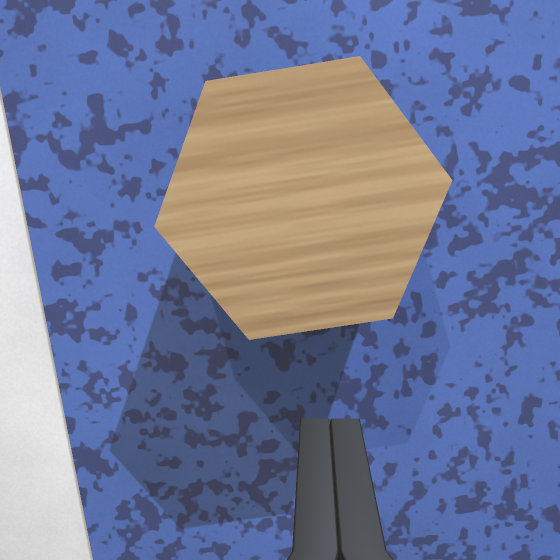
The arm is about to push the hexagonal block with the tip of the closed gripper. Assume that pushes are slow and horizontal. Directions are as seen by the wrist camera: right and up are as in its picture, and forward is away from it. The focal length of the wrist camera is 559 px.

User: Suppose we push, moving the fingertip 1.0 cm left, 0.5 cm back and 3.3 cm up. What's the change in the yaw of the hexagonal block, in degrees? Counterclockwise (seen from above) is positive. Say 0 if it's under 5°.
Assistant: -12

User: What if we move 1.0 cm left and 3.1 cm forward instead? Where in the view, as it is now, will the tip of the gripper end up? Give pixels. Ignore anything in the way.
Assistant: [281, 410]
